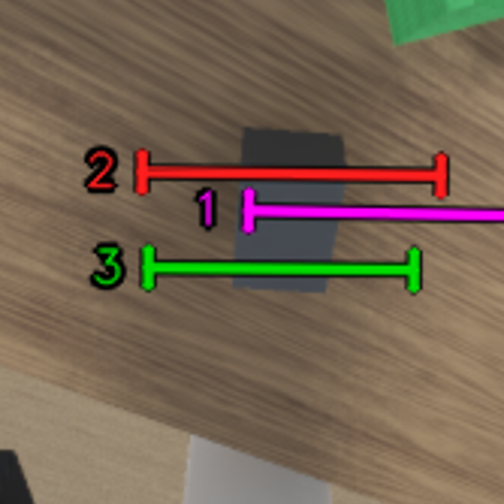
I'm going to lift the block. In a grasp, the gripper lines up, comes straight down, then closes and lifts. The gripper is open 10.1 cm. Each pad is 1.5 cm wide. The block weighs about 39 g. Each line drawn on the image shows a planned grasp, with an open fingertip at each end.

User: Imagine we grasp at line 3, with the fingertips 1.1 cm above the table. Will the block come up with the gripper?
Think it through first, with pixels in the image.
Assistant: Open fingertips: [148, 267] and [414, 270]
Way in: clear.
The fingers overlap it by 1.2 cm from their tips.
Width at the pads: 3.4 cm
Once gripped, the pads press on it head-on.
Weight: about 39 g
Center of mass: [285, 213], 2.5 cm horizontally from the middle of where it's gripped
The pads can hold that.
Answer: Yes.
